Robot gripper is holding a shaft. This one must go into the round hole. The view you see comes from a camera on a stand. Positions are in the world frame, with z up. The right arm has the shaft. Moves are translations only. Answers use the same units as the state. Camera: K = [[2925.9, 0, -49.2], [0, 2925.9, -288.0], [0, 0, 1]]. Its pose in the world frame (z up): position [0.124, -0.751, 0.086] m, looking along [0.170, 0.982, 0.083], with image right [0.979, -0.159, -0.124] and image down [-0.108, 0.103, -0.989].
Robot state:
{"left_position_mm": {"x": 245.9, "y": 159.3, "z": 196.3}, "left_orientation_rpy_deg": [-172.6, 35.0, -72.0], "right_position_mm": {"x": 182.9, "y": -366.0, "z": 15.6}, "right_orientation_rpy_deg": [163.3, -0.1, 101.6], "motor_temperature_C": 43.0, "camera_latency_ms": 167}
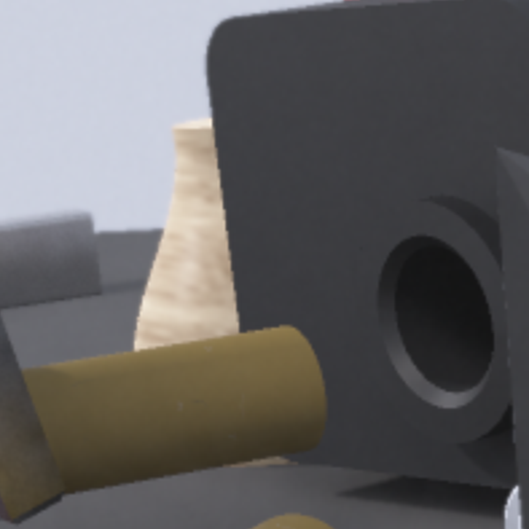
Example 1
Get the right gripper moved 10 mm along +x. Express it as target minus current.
{"x": 10.0, "y": 0.0, "z": 0.0}
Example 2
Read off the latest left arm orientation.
[-172.6, 35.0, -72.0]
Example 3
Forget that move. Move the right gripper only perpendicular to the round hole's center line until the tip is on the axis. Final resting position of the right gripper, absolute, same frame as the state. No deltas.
{"x": 186.7, "y": -375.1, "z": 22.1}
